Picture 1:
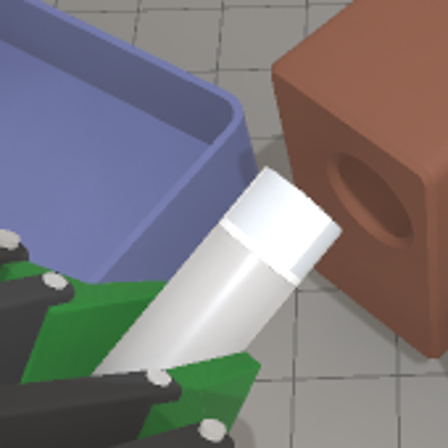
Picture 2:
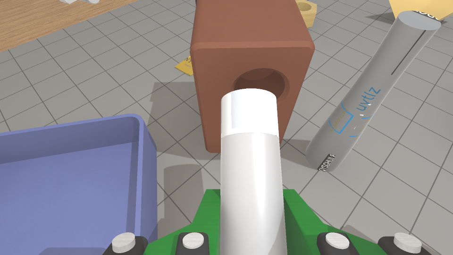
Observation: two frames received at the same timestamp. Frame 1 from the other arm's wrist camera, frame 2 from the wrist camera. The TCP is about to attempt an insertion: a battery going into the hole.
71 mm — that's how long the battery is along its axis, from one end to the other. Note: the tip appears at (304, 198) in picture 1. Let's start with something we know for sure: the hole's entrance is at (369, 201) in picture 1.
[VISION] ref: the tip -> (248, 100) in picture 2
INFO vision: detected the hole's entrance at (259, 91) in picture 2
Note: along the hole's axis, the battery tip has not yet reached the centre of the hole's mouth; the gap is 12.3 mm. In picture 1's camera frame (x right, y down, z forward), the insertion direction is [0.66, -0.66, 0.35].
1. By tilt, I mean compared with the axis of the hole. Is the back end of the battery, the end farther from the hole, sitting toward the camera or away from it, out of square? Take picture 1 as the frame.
Away from it

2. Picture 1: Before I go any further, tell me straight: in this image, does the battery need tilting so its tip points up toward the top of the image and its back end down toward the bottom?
No

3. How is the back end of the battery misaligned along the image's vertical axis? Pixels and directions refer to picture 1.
Tilted down

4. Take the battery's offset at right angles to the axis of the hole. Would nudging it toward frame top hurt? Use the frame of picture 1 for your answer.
Yes

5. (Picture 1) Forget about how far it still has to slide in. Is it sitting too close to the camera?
Yes

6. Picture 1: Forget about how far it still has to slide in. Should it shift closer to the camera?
No
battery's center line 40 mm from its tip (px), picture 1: (183, 343)
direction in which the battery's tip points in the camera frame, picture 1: [0.64, -0.77, 0.03]
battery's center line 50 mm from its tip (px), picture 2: (252, 244)
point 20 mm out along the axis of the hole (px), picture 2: (264, 128)
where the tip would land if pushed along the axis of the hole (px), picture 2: (246, 78)
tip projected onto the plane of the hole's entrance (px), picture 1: (345, 164)
